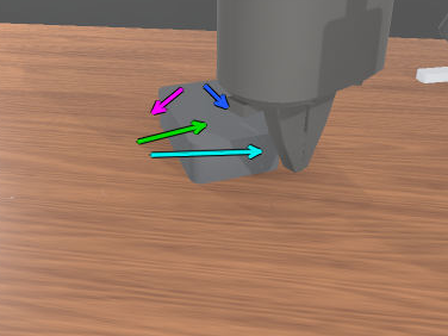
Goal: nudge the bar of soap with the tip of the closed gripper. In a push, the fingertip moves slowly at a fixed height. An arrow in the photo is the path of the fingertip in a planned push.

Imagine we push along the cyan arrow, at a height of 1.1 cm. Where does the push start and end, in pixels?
From (152, 154) to (259, 151)

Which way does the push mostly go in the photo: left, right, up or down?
right

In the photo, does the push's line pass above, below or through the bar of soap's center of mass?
Below it

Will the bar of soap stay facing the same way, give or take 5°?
No.
